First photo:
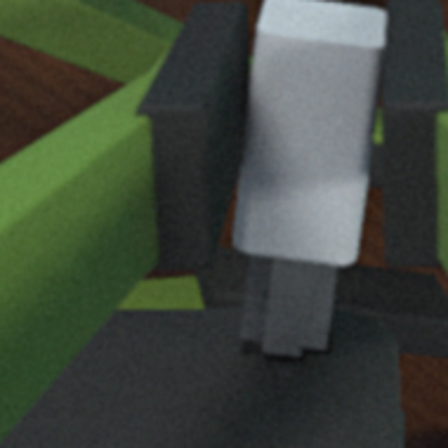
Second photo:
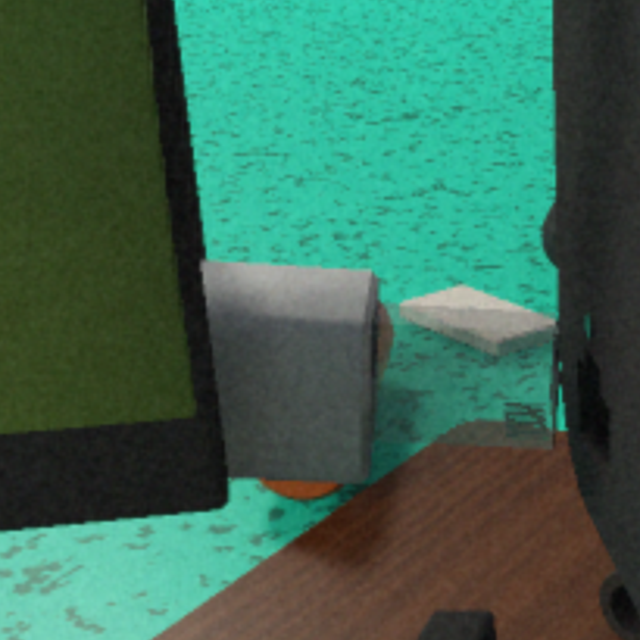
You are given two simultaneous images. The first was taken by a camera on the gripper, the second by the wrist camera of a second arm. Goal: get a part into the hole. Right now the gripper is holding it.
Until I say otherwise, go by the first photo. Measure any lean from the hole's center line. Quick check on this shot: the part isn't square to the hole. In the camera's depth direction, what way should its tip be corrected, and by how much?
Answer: Toward the camera, 6°
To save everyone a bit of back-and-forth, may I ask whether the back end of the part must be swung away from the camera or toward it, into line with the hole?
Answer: Away
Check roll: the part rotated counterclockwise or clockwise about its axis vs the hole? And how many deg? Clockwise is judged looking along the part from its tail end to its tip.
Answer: 0 degrees
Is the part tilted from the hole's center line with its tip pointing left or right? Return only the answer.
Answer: Left
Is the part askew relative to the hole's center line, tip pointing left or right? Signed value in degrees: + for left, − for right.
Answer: 8
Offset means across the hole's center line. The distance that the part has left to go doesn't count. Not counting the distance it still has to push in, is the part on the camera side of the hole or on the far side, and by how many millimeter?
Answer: On the camera side, 3.6 mm.
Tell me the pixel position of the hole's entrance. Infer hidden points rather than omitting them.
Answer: (287, 340)
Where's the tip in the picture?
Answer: (284, 331)
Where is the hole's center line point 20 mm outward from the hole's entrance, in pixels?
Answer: (281, 206)
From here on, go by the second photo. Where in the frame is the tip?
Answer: (554, 385)
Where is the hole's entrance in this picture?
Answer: (593, 422)
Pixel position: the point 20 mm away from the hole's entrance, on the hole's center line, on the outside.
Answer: (357, 444)
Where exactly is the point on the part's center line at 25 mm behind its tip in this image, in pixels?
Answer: (250, 369)
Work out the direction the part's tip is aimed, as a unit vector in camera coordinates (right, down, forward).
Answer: [0.99, 0.04, 0.13]
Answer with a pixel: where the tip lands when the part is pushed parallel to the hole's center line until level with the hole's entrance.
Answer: (593, 382)
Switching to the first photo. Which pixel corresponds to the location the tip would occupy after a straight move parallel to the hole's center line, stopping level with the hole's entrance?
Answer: (285, 353)
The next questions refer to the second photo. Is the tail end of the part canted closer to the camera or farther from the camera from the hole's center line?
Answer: Farther
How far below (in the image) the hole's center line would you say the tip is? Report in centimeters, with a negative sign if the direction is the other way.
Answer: -0.34
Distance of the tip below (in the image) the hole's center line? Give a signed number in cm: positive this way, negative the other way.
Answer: -0.34
